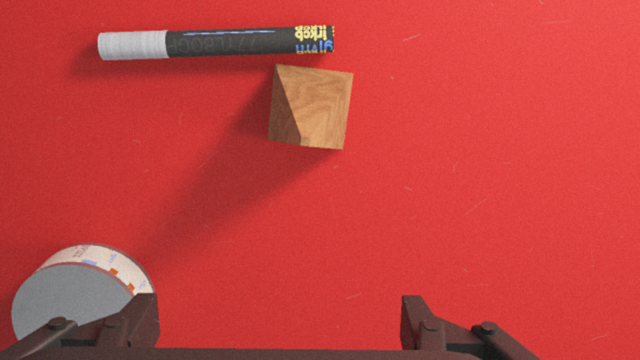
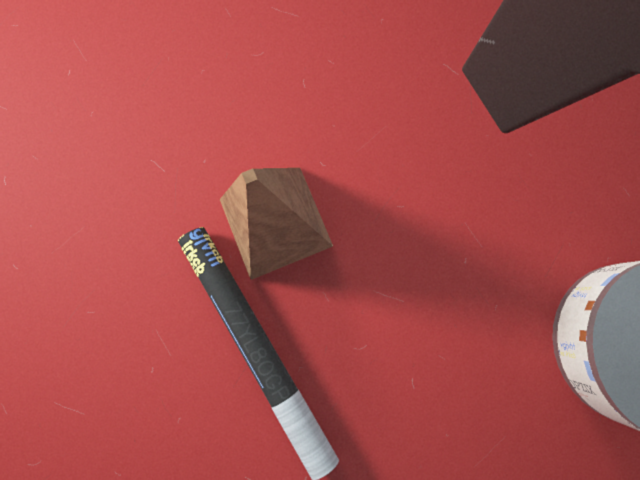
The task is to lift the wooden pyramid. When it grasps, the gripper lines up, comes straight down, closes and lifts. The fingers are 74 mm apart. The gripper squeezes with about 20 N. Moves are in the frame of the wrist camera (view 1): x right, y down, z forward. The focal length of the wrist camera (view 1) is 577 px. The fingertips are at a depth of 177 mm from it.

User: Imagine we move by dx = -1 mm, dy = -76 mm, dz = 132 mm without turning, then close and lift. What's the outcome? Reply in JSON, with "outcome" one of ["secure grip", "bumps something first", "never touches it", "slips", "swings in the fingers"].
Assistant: {"outcome": "secure grip"}

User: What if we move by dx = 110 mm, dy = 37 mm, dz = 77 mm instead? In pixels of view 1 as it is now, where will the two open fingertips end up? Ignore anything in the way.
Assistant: (458, 356) and (627, 358)

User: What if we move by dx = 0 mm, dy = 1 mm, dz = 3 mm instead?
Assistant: (161, 313) and (399, 316)
